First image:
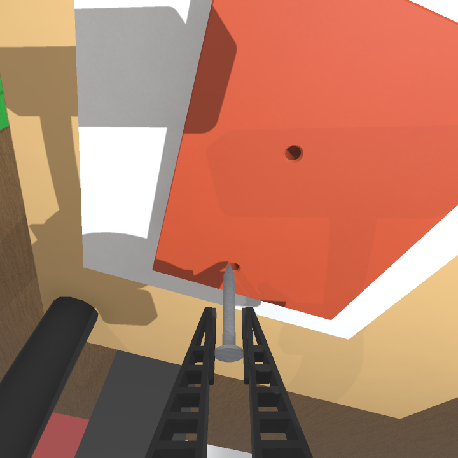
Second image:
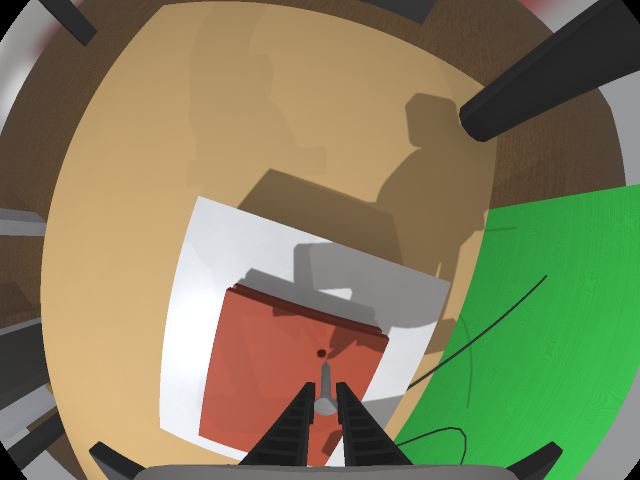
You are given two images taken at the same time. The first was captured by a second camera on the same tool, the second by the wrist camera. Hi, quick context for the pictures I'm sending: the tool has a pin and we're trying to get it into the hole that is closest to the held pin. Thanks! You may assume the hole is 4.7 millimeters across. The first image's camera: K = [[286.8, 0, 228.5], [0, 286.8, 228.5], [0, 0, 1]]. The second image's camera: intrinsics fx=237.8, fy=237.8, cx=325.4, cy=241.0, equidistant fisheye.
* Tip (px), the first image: [229, 263]
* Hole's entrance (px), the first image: [233, 267]
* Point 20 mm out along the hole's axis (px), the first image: [229, 307]
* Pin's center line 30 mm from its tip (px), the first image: [229, 329]
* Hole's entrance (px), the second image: [322, 353]
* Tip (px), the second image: [325, 361]
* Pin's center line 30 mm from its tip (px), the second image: [325, 394]
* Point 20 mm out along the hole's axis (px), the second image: [325, 372]
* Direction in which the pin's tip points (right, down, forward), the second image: [0.00, 0.00, 1.00]
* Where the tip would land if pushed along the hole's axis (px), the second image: [325, 360]
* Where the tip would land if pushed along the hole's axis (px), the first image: [229, 261]
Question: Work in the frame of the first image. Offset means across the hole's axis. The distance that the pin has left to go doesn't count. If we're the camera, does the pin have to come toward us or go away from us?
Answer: away from us
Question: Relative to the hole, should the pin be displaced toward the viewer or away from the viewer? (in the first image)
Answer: Away from the viewer
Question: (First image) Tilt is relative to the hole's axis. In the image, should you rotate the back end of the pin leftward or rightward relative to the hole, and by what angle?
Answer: Leftward, 6°
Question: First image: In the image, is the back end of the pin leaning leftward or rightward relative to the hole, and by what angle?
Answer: Rightward, 6°
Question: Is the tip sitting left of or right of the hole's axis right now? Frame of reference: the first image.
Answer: Left
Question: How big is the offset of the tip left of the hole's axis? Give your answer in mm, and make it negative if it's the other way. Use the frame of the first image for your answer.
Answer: 2.2
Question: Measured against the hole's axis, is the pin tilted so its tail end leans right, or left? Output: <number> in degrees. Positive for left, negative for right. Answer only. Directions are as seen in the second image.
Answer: 6
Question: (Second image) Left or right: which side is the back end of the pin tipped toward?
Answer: Left
